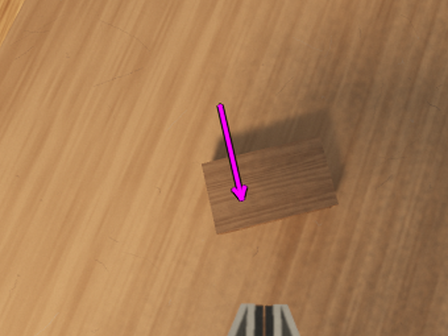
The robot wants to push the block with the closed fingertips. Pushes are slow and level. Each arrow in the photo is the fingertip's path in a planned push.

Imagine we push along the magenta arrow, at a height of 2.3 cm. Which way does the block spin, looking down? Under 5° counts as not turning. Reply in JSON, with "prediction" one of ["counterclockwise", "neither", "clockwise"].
{"prediction": "counterclockwise"}
